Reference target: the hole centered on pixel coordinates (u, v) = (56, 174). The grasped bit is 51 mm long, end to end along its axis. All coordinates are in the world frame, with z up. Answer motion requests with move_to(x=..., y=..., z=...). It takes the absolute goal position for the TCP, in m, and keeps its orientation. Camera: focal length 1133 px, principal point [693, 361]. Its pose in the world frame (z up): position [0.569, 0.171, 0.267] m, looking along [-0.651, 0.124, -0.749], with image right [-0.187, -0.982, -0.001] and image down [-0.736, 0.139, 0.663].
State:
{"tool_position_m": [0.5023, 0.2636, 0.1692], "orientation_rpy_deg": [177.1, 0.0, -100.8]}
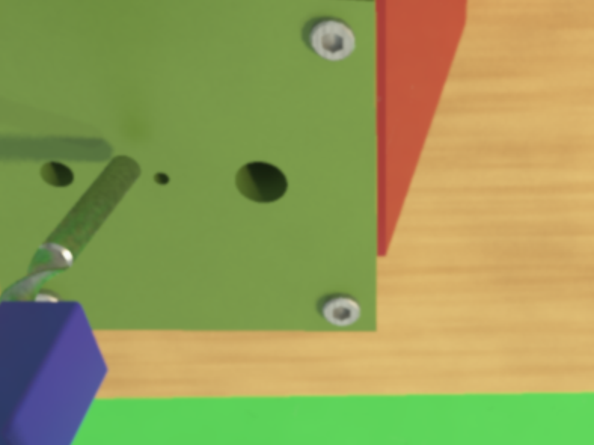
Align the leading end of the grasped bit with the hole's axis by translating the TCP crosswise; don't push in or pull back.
move_to(x=0.5015, y=0.2748, z=0.1713)
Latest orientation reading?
[177.1, 0.0, -100.8]
